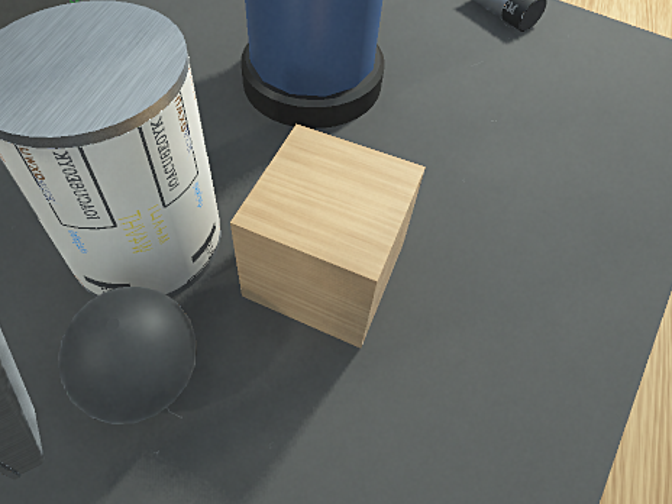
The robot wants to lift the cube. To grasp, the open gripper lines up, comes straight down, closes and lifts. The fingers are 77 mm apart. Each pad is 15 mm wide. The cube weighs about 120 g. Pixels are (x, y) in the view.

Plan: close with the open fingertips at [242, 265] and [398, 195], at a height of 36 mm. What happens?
A finger hits the cube on the way in.
